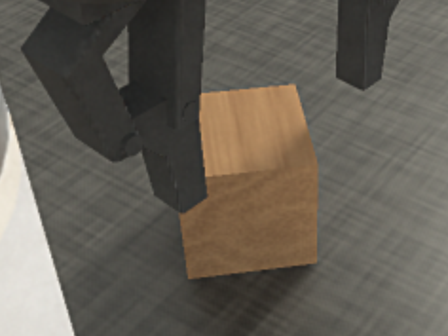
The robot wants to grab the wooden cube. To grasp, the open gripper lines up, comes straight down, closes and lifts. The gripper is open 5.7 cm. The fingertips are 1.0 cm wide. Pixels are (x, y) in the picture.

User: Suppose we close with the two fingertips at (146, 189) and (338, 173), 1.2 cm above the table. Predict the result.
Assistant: It's held firmly, and lifts cleanly.
